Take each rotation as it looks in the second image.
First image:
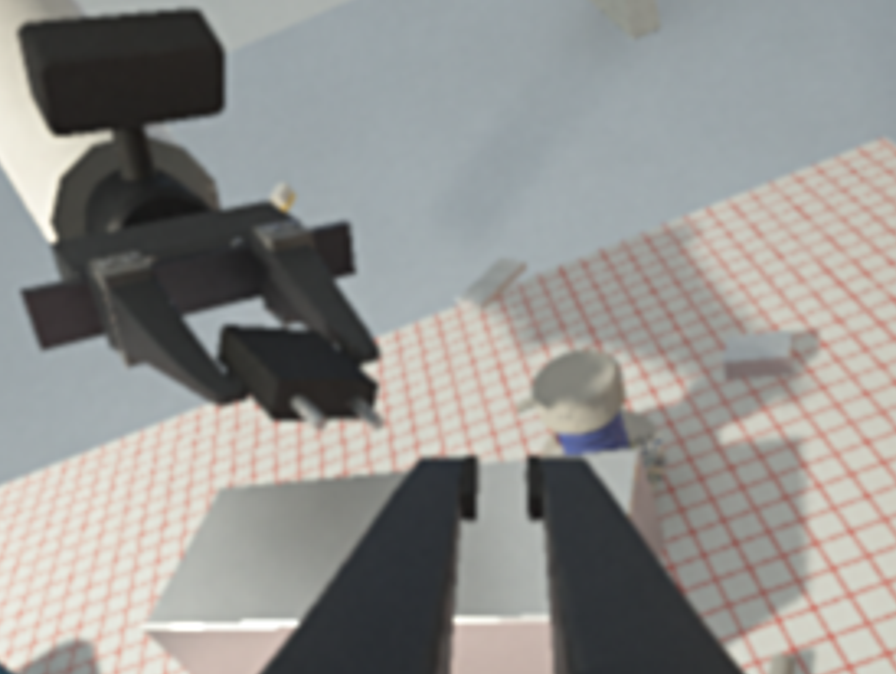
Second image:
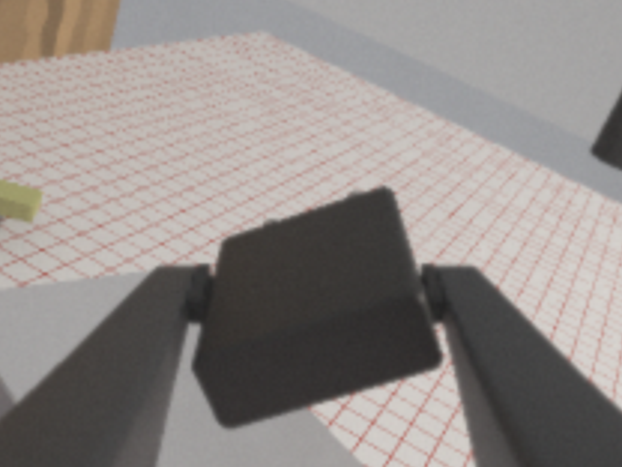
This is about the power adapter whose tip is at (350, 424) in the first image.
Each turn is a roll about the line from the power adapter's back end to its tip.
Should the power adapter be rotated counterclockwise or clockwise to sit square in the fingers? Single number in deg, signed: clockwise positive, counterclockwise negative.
+19.0
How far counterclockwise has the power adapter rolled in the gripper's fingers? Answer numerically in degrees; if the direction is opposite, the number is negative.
+19.0
